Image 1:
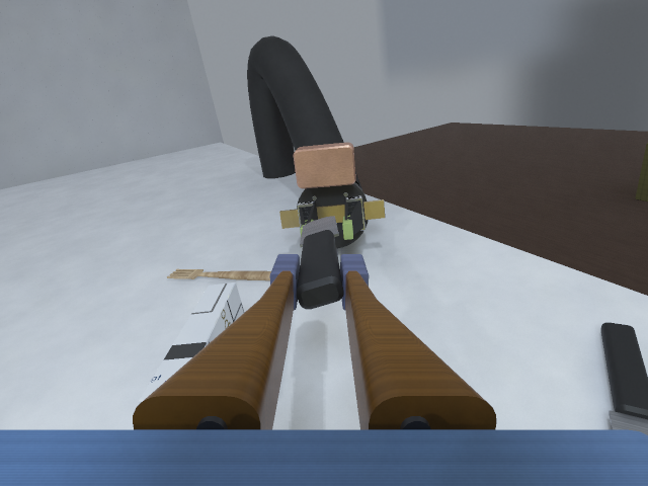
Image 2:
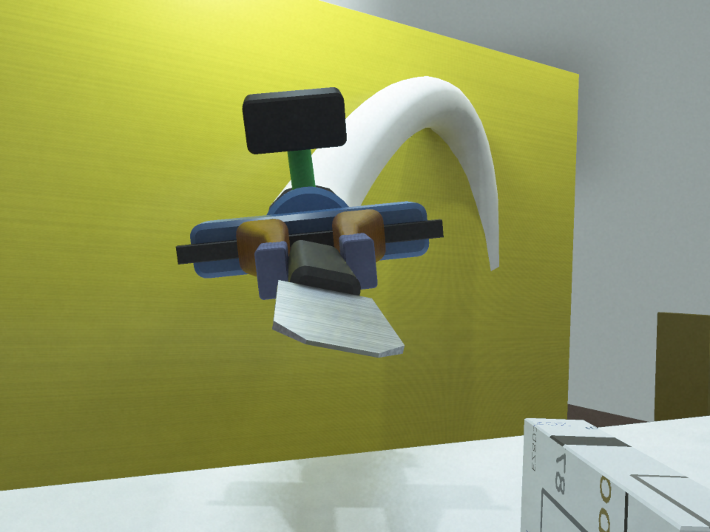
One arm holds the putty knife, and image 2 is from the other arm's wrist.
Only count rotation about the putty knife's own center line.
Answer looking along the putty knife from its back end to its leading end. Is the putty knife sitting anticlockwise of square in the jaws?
Yes

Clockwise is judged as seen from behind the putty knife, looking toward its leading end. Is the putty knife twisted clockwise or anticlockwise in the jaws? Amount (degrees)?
17 deg anticlockwise

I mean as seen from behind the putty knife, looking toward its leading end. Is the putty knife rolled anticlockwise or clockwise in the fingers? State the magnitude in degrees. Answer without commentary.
17 deg anticlockwise

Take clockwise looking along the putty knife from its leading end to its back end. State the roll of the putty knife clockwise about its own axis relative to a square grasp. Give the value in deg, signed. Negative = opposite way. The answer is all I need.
17

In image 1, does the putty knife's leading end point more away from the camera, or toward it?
Away
